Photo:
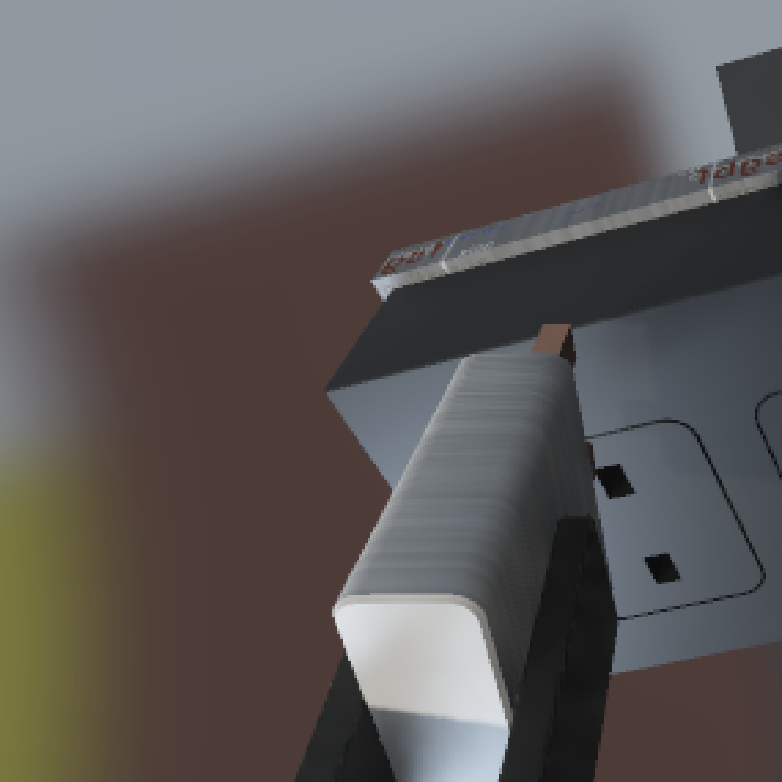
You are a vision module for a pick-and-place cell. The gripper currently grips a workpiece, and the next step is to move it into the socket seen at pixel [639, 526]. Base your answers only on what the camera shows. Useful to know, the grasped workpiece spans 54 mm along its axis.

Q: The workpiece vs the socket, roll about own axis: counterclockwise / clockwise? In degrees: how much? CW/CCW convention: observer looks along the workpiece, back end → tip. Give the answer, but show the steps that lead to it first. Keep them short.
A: Across its tip, its midline runs from [558, 399] to [585, 399]
Matched to the socket, that would run from [559, 402] to [584, 396]
So it's rolled about 16° clockwise
Answer: Clockwise, 16°
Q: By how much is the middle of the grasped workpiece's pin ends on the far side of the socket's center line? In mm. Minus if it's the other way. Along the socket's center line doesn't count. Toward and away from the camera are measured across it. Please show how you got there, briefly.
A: Tip at [571, 399], socket at [639, 526]
Gap along the axis ≈ 9.4 mm
Pushed straight in, it lands at [585, 359]
Its miss has a component of 150.2 px towards the camera
Scale that way ≈ 4.51 px/mm
Offset = 150.2 / 4.51 = 33.3 mm
Answer: -33.3
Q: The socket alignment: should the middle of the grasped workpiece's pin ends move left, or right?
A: Right
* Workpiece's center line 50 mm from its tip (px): [462, 713]
